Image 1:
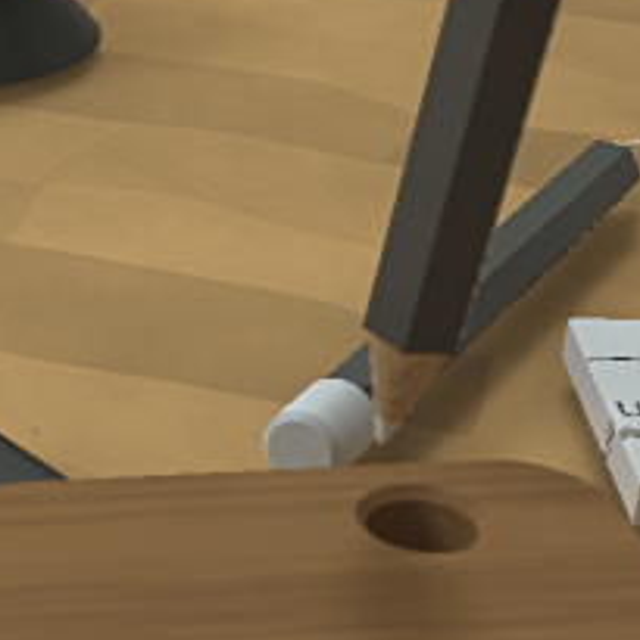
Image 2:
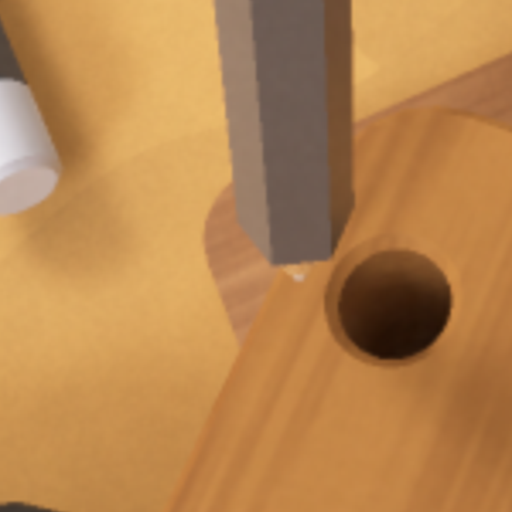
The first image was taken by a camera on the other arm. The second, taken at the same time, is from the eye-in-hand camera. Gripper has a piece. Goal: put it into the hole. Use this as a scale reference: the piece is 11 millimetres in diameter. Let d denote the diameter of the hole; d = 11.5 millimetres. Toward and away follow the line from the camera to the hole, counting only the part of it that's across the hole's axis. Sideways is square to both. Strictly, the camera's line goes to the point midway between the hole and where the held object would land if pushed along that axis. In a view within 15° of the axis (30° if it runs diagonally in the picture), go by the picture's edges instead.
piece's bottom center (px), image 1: (382, 440)
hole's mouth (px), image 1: (423, 518)
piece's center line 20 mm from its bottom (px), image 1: (426, 282)
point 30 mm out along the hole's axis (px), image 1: (462, 252)
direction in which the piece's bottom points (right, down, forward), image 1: [-0.06, 0.76, 0.65]
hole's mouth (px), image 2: (393, 298)
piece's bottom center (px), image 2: (299, 274)
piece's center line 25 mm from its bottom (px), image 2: (293, 169)
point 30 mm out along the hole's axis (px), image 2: (339, 172)
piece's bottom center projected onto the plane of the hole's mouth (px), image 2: (308, 293)
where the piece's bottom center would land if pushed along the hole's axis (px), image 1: (377, 479)

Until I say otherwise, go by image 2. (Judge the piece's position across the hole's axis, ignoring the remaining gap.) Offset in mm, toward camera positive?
-4.5 mm

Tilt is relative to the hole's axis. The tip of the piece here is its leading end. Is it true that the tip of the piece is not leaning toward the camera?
Yes

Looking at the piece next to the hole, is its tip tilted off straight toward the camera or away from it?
Its tip is tilted off away from the camera.

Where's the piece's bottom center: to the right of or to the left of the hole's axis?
left

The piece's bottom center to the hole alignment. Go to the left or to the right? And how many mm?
7.3 mm right

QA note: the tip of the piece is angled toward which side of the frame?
Left
